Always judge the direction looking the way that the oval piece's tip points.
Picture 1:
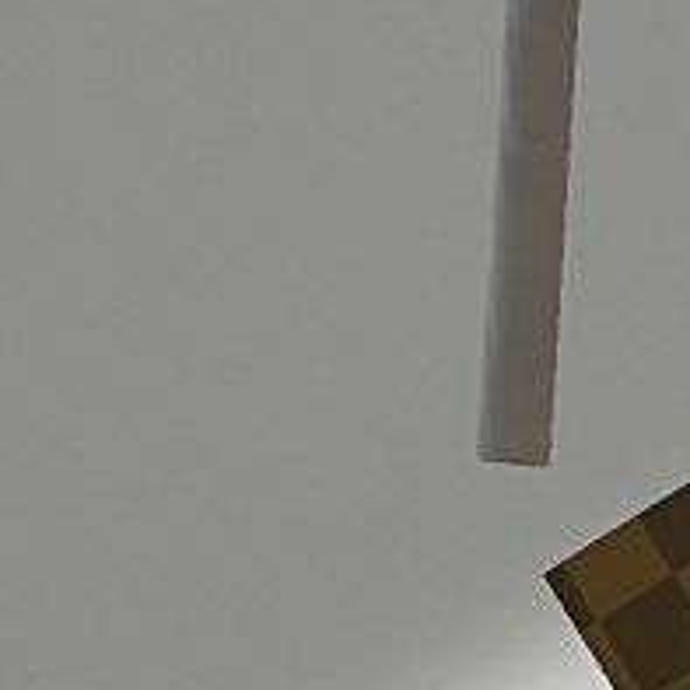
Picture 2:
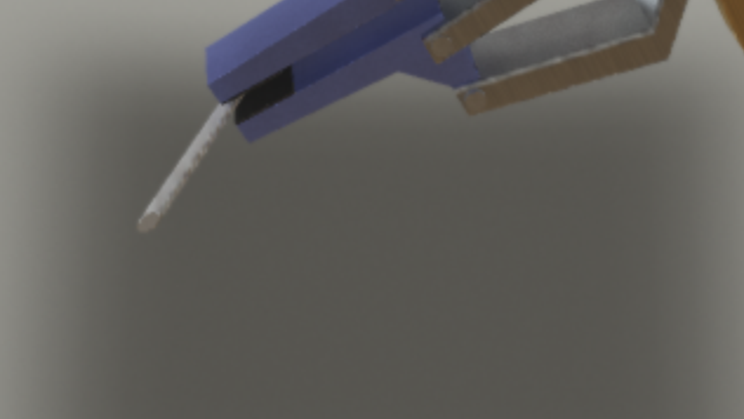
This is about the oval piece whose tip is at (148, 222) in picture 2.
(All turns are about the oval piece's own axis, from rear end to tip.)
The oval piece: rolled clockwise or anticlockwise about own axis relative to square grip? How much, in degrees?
23 degrees clockwise
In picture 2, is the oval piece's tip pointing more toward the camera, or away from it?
toward
